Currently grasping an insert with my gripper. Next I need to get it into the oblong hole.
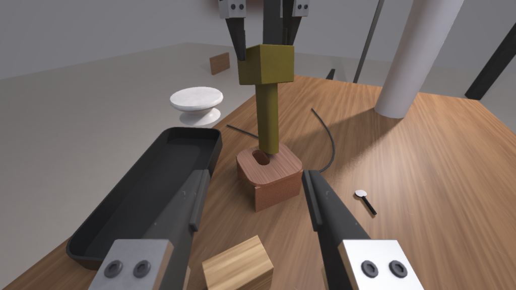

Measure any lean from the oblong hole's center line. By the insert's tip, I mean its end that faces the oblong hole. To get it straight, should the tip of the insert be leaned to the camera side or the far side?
Lean it 17° to the far side.

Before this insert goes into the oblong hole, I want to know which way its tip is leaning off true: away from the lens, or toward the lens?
Toward the lens

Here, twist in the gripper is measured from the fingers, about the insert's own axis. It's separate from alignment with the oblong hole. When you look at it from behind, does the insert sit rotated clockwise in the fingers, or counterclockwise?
counterclockwise

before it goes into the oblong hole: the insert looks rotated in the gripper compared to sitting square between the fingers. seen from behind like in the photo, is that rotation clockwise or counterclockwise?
counterclockwise

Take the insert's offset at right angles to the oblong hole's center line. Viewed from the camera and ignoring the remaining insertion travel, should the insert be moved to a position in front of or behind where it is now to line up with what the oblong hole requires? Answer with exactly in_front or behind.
in_front

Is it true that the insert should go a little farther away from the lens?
No

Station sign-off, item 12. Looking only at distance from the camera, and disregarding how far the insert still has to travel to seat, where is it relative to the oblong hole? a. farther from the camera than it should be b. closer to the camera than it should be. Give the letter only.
a

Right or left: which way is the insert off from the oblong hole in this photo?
It's off to the right.

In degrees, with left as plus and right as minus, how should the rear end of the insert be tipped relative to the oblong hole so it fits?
-5°

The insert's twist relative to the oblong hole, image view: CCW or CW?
CCW

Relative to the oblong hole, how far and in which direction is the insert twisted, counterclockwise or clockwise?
It's twisted 10° counterclockwise.
